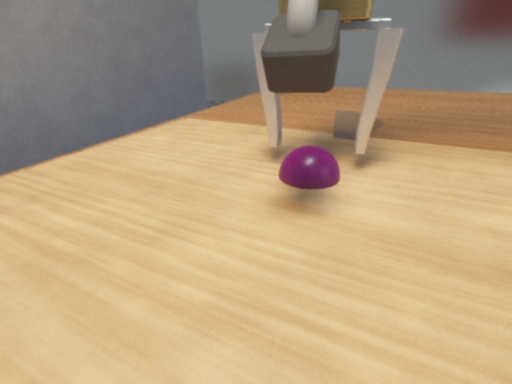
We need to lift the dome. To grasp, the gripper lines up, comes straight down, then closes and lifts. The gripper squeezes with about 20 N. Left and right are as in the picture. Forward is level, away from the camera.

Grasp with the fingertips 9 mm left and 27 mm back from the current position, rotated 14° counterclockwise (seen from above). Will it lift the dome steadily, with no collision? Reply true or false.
false
